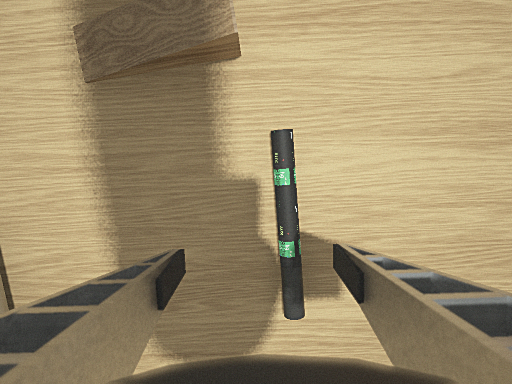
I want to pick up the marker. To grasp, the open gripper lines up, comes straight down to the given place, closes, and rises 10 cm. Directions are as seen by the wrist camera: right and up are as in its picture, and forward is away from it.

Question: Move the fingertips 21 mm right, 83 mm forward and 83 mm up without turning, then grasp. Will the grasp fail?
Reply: Yes

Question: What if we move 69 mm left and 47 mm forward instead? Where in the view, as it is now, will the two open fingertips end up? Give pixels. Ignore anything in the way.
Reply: (87, 243) and (198, 239)

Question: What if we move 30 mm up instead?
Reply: (185, 194) and (332, 189)

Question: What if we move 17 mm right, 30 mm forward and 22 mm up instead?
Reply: (229, 208) and (351, 204)

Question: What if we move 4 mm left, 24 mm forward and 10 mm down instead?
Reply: (187, 269) and (313, 264)
